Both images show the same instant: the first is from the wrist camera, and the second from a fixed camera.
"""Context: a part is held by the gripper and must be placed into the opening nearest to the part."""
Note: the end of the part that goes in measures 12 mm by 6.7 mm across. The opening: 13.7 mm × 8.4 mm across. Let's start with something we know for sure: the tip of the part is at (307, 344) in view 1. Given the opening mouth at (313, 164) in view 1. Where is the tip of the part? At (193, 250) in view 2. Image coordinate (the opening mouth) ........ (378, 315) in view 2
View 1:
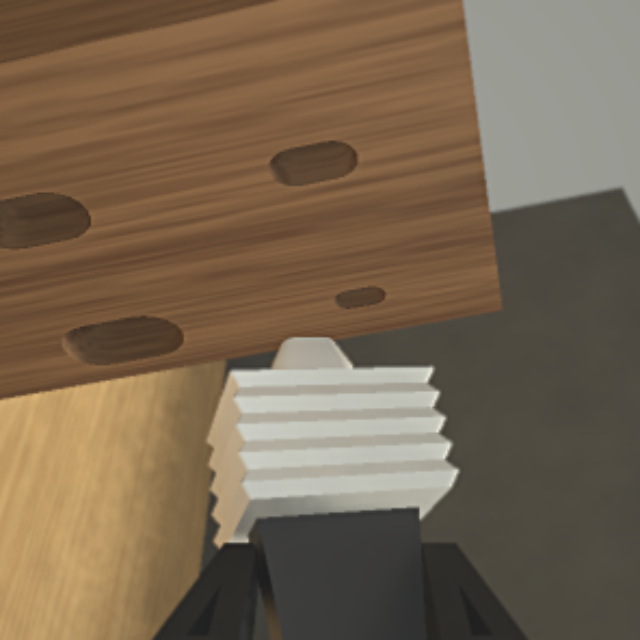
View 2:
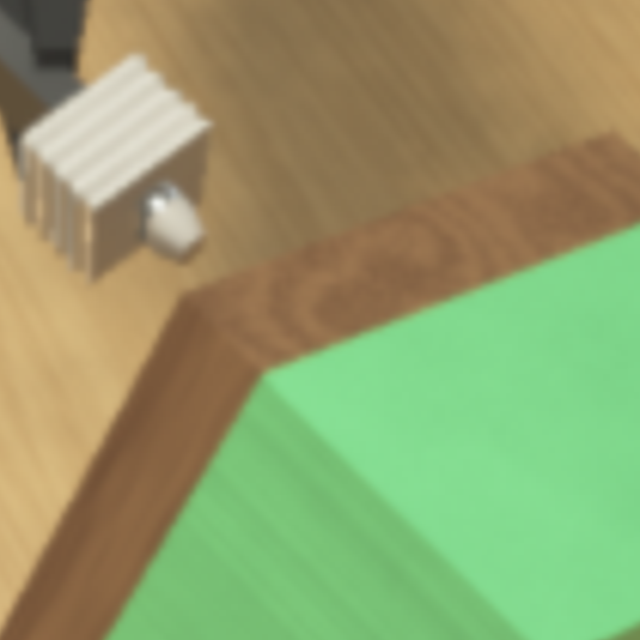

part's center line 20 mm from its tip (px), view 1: (327, 479)
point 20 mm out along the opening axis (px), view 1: (321, 270)
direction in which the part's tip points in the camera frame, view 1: [-0.15, -0.80, 0.58]
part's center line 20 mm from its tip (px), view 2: (100, 160)
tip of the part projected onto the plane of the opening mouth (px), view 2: (305, 361)
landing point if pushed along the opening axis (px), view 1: (299, 216)

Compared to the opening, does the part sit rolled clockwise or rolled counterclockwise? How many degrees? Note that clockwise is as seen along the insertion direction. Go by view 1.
27 deg clockwise

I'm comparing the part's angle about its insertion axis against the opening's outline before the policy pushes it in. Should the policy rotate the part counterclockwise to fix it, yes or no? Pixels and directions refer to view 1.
Yes.

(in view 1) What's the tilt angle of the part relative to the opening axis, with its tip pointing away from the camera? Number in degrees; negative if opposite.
-4

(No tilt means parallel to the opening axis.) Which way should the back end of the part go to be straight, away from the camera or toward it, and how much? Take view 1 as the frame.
Toward the camera, 4 degrees.

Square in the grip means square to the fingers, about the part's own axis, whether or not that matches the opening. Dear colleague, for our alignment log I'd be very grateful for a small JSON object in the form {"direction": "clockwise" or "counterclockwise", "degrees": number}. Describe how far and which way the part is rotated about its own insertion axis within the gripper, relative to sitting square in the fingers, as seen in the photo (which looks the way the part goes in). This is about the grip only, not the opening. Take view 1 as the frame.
{"direction": "clockwise", "degrees": 15}

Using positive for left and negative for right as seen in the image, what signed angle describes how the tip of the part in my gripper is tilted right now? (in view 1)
5°

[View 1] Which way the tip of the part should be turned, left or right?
It should be turned to the right.

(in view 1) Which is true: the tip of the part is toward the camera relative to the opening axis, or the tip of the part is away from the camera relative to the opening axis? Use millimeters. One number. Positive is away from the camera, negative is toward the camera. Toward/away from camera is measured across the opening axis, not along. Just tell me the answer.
12.0

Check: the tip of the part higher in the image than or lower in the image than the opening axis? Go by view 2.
lower

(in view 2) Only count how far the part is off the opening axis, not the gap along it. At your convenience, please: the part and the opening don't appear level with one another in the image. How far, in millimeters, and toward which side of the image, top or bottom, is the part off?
Toward the bottom, 11.3 mm
